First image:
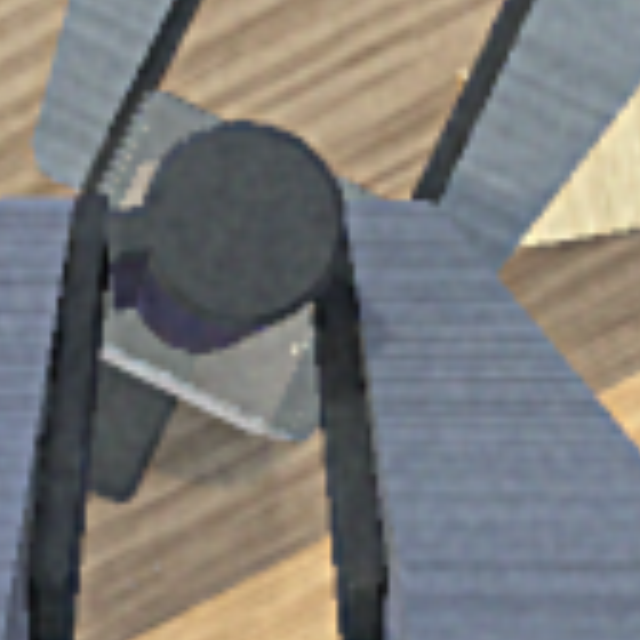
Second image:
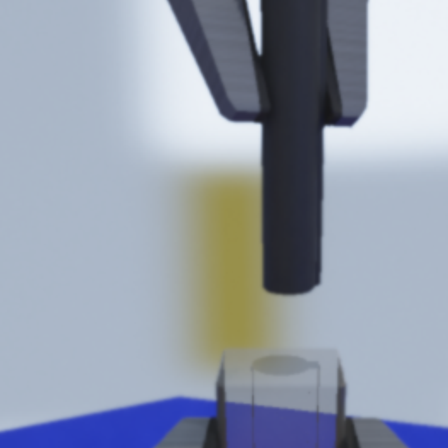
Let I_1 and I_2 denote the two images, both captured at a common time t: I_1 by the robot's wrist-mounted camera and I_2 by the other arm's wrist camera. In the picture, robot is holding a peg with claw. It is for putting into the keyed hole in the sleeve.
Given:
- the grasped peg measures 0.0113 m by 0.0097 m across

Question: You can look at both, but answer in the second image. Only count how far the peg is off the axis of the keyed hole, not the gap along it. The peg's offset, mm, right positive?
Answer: 1.4 mm

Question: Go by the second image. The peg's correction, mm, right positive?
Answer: -1.4 mm

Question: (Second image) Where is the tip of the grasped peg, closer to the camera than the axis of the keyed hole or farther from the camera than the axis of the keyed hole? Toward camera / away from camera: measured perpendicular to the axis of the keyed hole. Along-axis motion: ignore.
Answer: farther

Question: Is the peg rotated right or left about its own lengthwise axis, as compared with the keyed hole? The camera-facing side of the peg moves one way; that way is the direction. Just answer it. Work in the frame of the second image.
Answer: right

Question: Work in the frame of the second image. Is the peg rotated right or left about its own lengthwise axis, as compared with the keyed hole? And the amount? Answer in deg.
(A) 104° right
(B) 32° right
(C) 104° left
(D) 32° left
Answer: B
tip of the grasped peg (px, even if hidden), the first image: (200, 284)
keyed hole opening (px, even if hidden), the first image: (229, 263)
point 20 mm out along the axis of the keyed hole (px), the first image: (244, 245)
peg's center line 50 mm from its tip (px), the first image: (240, 228)
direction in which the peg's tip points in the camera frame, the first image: [-0.05, 0.14, 0.99]
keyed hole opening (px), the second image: (281, 364)
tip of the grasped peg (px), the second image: (288, 289)
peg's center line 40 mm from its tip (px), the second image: (289, 46)
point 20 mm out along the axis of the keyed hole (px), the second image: (281, 258)
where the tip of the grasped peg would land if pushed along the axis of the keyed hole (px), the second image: (288, 358)
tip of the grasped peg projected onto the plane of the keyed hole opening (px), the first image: (193, 294)

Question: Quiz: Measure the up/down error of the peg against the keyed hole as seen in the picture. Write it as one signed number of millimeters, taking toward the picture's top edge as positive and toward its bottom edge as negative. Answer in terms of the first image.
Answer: -2.3 mm
